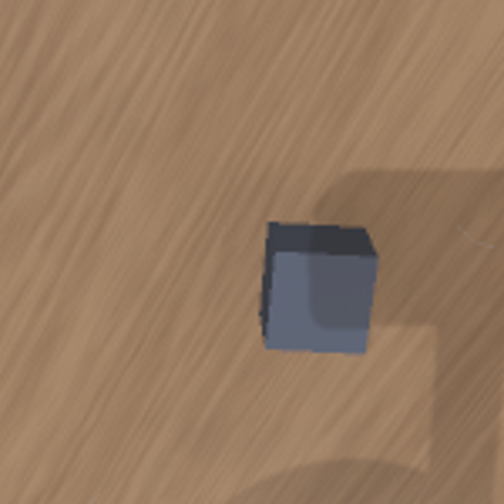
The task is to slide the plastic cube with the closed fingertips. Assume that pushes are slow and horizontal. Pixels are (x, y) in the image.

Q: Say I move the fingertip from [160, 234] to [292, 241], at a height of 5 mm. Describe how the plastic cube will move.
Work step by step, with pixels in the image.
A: In the image, it goes mostly right.
The center of mass is at [315, 287]. Projected to the push's height, it's at [313, 278].
The push's line passes above the center of mass.
Pushing right, above the center of mass, turns it clockwise.
Answer: It slides, and turns clockwise by about 45° (seen from above).
